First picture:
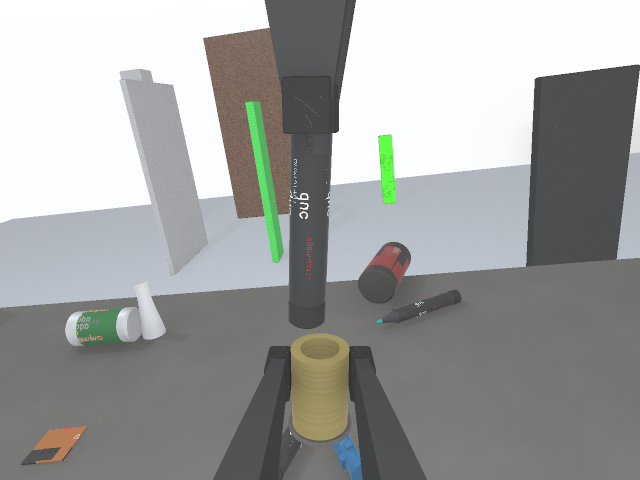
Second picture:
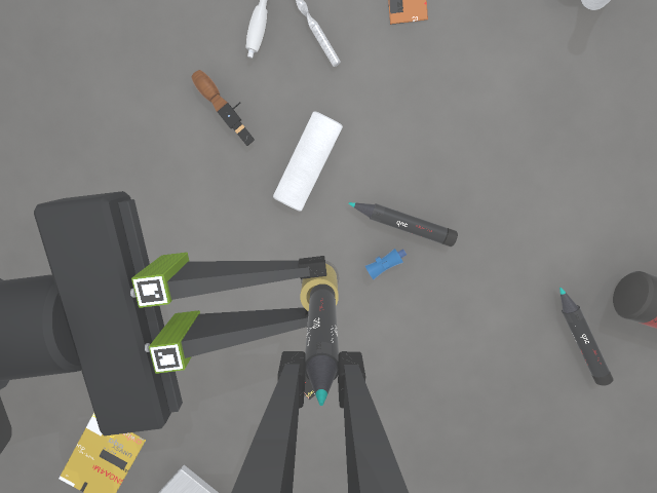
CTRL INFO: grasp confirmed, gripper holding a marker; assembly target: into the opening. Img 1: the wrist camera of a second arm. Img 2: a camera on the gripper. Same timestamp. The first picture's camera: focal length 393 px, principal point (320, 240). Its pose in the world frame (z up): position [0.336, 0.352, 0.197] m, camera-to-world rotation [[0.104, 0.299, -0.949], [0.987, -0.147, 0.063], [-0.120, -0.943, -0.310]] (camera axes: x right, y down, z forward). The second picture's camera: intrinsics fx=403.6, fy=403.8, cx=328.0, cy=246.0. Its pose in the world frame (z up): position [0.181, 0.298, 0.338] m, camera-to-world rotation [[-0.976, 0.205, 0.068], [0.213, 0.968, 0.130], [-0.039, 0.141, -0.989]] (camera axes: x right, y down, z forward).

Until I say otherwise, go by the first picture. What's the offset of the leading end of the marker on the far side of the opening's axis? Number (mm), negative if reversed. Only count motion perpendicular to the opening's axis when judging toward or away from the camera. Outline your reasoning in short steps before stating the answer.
The first picture: leading end at (306, 321), opening at (319, 348)
The second picture: leading end at (322, 294), opening at (319, 297)
Let g be the gap along the axis, d the offset away from the first picture's camera, and s the offset to the right in the first picture
s ≈ -5.0 mm
In the first picture it looks 9.7 mm out along the axis: 0.85 g + 0.52 d + 0.01 s = 9.7
In the second picture it looks 1.8 mm across the axis (right is positive): 0.99 d + 0.17 s = 1.8
Solving: g = 9.8 mm, d = 2.7 mm
Answer: 2.7

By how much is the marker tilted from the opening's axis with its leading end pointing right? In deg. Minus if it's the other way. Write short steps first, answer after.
Leading end at (306, 321)
50 mm back along its center line: (310, 188)
If it were straight, that would be at (305, 188)
The difference has a component of 4.9 px right
At about 2.94 px/mm, that's 4.9 / 2.94 = 1.7 mm
Its rear end leans asin(1.7 / 50) = 2° that way, so its leading end points left
Answer: -2

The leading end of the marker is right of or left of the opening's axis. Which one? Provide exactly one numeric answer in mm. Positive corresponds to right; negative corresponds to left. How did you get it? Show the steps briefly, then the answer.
Leading end at (306, 321), opening at (319, 348)
Gap along the axis ≈ 9.9 mm
Pushed straight in, it lands at (306, 344)
Its miss has a component of 13.1 px left
Scale that way ≈ 2.63 px/mm
Offset = 13.1 / 2.63 = 5.0 mm
Answer: -5.0

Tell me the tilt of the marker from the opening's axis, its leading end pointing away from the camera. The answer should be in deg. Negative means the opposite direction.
0
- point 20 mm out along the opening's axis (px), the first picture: (319, 299)
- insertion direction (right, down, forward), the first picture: [0.00, 0.96, 0.28]
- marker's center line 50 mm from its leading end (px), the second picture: (322, 341)
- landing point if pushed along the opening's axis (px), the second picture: (322, 288)
